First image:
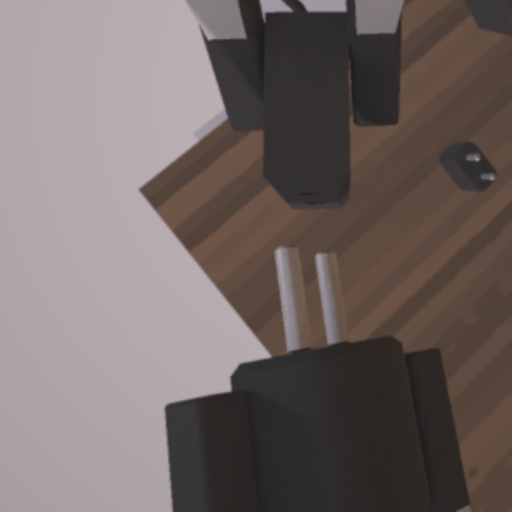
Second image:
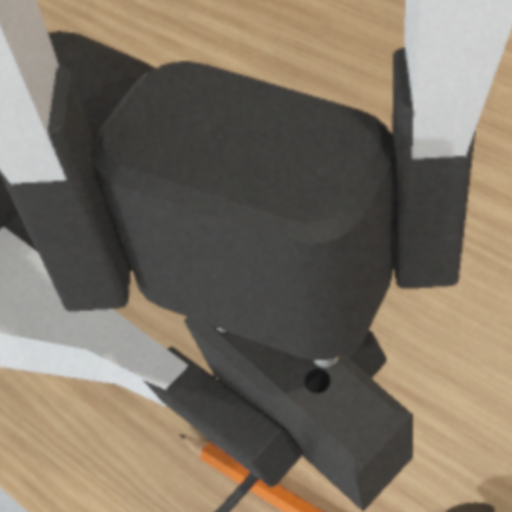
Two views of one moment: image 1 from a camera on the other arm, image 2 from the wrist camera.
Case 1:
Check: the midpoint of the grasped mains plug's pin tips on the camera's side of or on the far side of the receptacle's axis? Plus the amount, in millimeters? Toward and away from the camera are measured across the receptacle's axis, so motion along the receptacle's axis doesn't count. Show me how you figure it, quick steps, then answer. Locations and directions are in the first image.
The first image: tip at [306, 249], receptacle at [312, 198]
The second image: tip at [275, 339], receptacle at [280, 348]
Let g be the gap along the axis, d the offset away from the first image's camera, and s the offset to the right in the first image
s ≈ -1.2 mm
In the first image it looks 10.0 mm out along the axis: 0.99 g + 0.1 d = 10.0
In the second image it looks 1.6 mm out along the axis: 0.38 g - 0.84 d + 0.39 s = 1.6
Solving: g = 9.9 mm, d = 2.0 mm
Answer: far side, 2.0 mm
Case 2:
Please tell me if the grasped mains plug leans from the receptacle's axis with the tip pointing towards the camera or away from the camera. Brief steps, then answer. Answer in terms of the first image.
If it were straight, the grasped mains plug would be seen about 88° from end-on
It's seen about 82° from end-on
Its back end leans 88 - 82 = 6° towards the camera, so its tip points away from the camera
Answer: away
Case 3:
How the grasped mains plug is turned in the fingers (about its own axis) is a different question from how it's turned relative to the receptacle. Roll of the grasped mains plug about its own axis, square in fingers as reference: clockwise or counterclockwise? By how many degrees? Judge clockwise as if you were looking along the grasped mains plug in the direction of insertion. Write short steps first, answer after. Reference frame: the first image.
Across its tip, its midline runs from [297, 251] to [316, 247]
Square in the fingers, that would run from [300, 251] to [313, 247]
So it's rolled about 27° clockwise
Answer: clockwise, 27°
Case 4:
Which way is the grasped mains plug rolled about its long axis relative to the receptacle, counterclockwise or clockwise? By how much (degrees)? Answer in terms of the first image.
counterclockwise, 21°
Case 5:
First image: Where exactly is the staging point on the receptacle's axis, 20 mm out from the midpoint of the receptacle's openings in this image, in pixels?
[313, 303]
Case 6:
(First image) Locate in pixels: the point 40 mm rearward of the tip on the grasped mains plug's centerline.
[339, 471]
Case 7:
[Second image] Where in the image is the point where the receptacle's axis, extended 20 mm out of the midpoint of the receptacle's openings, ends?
[265, 304]
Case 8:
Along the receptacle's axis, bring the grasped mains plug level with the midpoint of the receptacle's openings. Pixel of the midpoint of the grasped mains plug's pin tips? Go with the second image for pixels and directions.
[282, 359]
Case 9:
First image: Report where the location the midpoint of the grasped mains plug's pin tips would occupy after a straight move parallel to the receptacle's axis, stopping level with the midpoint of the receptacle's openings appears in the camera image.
[306, 199]
